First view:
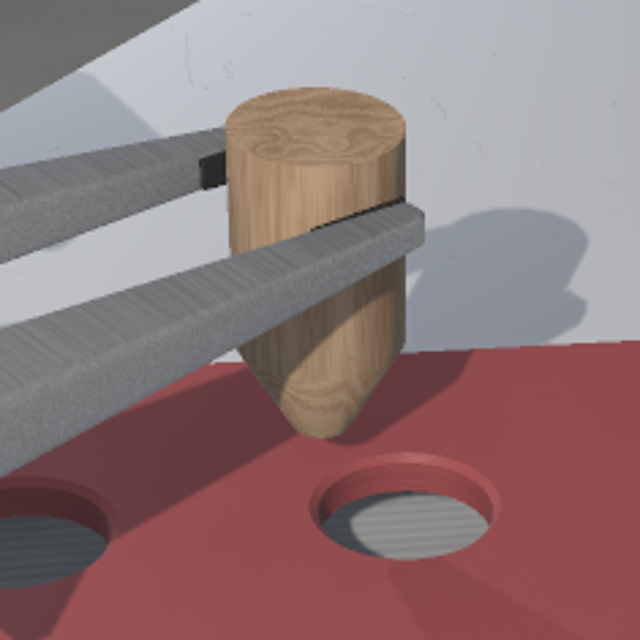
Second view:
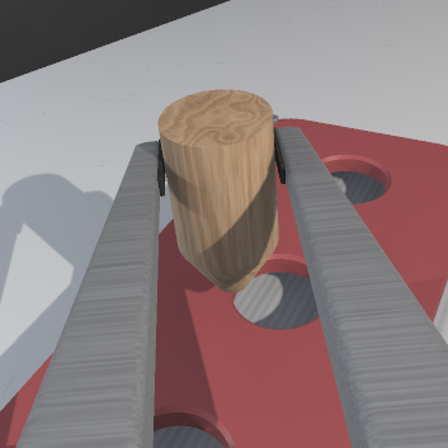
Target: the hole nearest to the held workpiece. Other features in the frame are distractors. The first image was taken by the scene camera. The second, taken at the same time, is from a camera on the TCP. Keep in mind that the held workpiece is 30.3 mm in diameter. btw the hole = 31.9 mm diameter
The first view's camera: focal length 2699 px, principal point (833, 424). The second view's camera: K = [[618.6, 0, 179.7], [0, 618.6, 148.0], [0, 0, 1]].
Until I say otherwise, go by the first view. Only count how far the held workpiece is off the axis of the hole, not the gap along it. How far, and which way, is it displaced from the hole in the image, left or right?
14.9 mm left
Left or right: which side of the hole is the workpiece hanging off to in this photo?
left
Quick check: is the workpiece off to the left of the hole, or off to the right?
It's off to the left.
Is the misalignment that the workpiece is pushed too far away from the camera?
Yes
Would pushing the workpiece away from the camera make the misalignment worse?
Yes
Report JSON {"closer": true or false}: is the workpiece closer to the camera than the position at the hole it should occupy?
{"closer": false}
